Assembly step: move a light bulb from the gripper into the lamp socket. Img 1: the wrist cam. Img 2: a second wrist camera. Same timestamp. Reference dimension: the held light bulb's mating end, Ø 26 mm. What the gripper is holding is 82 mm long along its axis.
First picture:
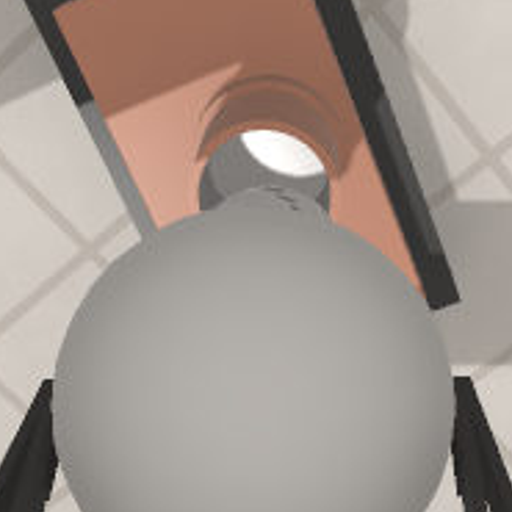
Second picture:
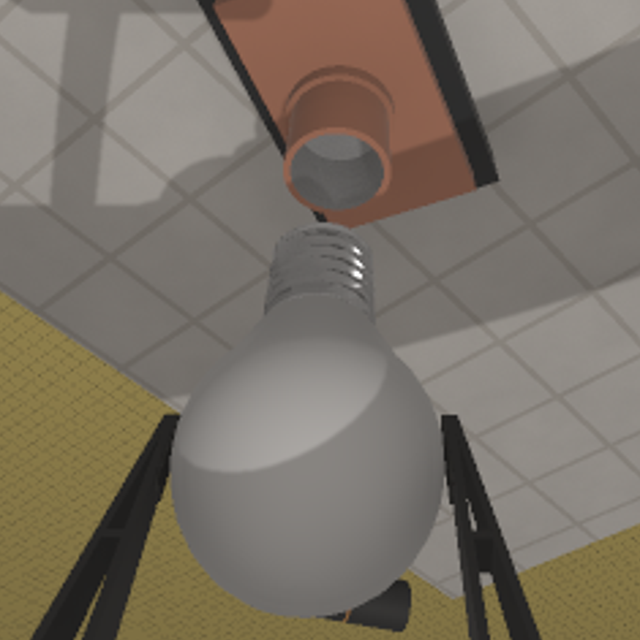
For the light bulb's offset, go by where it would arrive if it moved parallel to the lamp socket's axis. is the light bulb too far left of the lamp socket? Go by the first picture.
no
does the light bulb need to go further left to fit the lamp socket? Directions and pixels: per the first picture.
yes
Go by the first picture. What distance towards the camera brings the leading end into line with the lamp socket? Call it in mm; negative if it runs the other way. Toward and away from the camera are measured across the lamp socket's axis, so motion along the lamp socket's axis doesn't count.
-1.1
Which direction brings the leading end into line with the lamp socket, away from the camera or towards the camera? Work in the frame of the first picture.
Away
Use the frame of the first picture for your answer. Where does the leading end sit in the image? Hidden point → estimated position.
[270, 254]
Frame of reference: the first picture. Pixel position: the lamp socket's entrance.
[264, 196]
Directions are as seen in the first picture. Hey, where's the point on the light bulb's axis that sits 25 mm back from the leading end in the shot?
[264, 310]
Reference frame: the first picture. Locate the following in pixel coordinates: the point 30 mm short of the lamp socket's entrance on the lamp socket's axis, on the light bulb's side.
[258, 247]
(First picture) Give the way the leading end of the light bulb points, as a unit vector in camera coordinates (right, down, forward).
[-0.01, -0.46, 0.89]
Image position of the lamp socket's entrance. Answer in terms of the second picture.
[337, 172]
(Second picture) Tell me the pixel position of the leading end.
[323, 259]
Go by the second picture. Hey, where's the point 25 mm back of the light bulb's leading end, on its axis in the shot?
[317, 334]
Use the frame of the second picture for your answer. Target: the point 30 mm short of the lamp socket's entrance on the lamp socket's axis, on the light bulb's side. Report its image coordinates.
[333, 240]
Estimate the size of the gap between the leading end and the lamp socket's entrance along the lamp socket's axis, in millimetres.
36.2
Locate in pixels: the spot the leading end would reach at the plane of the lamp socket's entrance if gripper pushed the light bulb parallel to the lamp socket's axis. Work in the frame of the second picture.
[329, 175]
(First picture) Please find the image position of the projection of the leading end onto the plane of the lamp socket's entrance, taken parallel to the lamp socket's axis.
[275, 192]
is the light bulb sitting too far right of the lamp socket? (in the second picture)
no
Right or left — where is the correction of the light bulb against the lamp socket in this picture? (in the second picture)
Right
